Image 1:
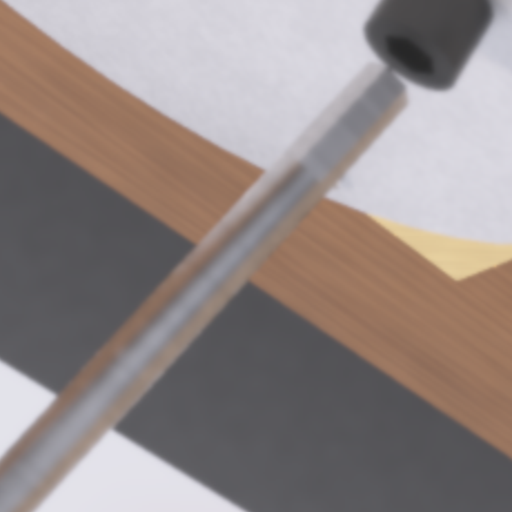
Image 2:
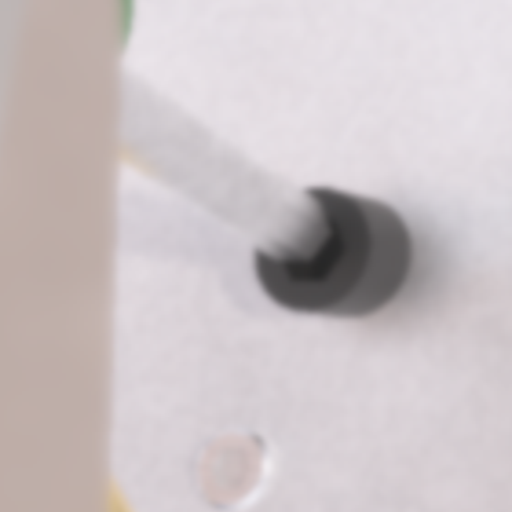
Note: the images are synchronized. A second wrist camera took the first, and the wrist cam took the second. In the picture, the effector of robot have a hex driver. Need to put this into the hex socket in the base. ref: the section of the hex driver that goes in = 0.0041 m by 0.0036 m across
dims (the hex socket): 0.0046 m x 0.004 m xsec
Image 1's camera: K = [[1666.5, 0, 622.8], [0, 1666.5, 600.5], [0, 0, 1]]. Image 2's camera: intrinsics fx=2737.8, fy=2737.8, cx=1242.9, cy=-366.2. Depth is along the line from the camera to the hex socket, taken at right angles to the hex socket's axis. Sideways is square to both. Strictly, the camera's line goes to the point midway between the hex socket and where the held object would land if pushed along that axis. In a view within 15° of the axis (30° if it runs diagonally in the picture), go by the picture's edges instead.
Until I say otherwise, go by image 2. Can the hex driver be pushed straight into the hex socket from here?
No. Swing the hex driver's tail end 7 deg toward the bottom of the picture and 8 deg to the far side, pivoting on its leading end. Move the hex driver 1 mm toward the bottom of the picture. Then push it straight in.
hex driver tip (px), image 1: (390, 80)
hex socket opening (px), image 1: (409, 55)
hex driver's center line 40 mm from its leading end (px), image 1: (20, 482)
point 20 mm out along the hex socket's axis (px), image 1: (275, 274)
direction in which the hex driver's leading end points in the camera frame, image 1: [0.61, -0.76, 0.21]
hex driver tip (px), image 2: (298, 231)
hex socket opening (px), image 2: (312, 249)
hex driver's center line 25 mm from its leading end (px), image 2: (161, 138)
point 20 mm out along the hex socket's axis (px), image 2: (145, 216)
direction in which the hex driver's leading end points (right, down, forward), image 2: [-0.02, 0.40, 0.92]
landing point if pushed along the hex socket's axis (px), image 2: (314, 234)
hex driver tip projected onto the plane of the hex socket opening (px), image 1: (404, 58)
